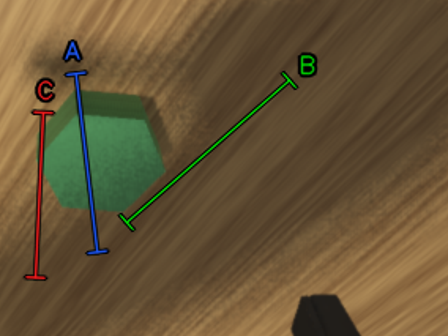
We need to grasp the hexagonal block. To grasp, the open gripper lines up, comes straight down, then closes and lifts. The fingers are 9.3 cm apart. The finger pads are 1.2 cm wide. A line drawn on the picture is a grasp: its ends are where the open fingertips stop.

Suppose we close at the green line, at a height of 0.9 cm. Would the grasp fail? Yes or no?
Yes
